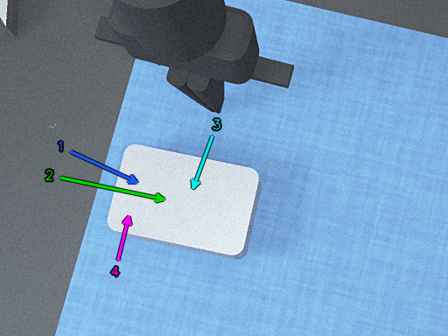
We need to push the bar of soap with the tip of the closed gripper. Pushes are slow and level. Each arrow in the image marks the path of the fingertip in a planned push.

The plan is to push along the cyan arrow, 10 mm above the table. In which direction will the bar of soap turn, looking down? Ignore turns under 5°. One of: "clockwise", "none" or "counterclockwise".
none
